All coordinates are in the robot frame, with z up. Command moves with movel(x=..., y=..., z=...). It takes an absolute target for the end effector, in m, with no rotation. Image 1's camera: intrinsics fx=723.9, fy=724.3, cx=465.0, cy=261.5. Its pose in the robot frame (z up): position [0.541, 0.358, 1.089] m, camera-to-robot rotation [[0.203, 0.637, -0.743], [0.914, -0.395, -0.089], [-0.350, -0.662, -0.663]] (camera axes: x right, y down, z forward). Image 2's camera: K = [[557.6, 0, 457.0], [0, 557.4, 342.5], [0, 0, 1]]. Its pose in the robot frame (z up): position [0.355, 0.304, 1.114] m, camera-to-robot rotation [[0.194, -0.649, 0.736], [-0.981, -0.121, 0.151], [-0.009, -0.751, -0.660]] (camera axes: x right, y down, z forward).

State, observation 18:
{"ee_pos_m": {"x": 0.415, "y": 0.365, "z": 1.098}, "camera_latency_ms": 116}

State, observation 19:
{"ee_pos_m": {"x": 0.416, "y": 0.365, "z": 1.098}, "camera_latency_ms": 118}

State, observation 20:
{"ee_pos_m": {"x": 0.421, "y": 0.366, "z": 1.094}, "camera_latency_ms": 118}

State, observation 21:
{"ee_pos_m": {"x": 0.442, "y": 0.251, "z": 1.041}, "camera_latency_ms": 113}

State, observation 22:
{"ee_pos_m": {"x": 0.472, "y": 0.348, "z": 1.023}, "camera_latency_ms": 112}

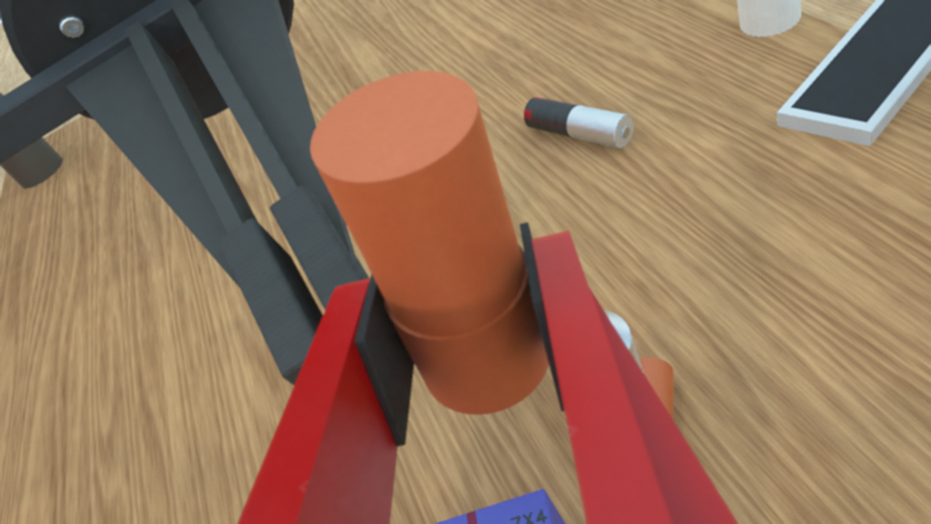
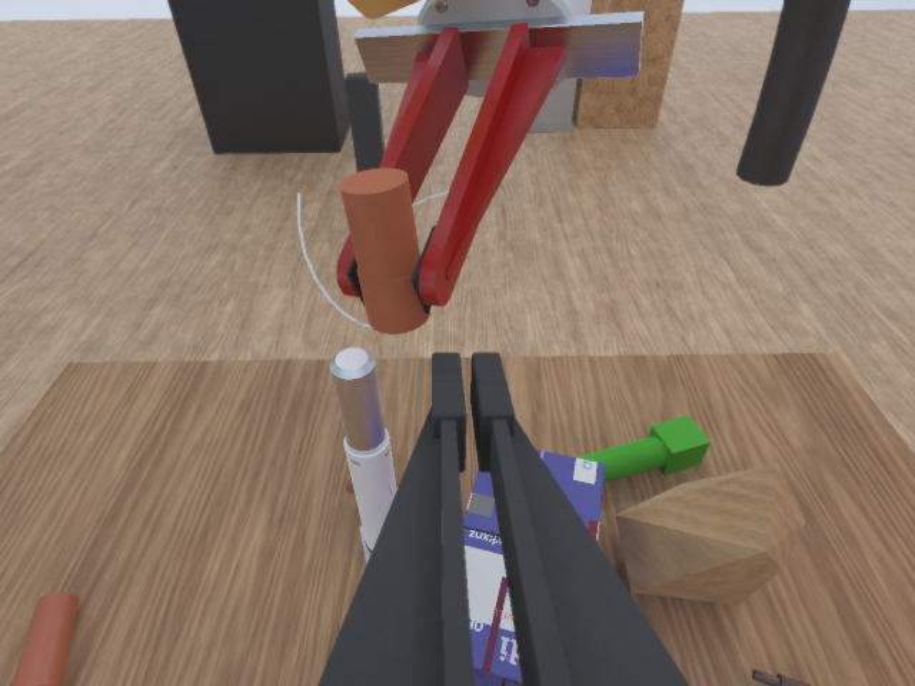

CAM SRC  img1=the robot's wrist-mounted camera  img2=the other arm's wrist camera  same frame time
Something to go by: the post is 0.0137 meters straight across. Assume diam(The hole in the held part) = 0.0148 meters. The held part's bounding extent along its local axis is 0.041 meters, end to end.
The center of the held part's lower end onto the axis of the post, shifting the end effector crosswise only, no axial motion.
movel(x=0.465, y=0.362, z=1.023)

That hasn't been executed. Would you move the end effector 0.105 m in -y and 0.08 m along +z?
movel(x=0.472, y=0.243, z=1.103)
